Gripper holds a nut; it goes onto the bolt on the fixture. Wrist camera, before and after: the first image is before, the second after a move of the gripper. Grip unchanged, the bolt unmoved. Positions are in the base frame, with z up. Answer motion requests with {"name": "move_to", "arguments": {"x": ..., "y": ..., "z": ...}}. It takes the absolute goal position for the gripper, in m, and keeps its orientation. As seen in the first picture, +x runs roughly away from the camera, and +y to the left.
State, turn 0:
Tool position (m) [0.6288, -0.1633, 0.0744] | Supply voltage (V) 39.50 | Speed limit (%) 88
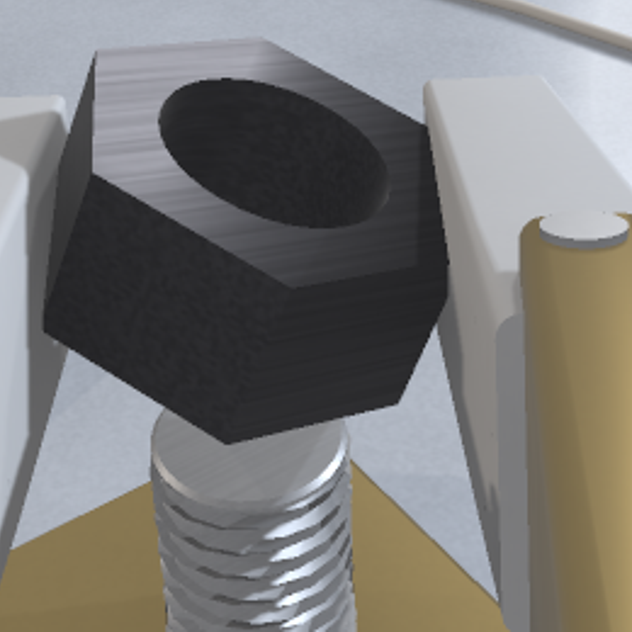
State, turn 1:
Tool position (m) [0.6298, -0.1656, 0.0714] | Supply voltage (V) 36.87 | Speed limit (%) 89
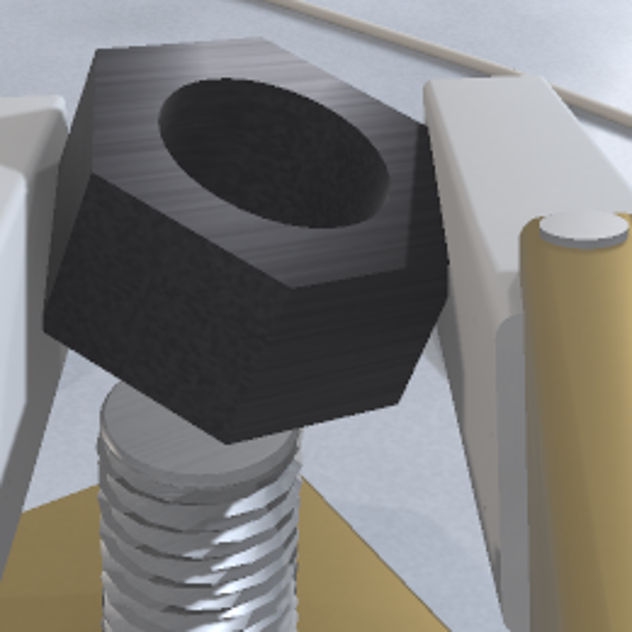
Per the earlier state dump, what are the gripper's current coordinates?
[0.6298, -0.1656, 0.0714]
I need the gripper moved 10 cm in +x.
{"name": "move_to", "arguments": {"x": 0.7298, "y": -0.1656, "z": 0.0714}}
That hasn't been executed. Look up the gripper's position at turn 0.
[0.6288, -0.1633, 0.0744]
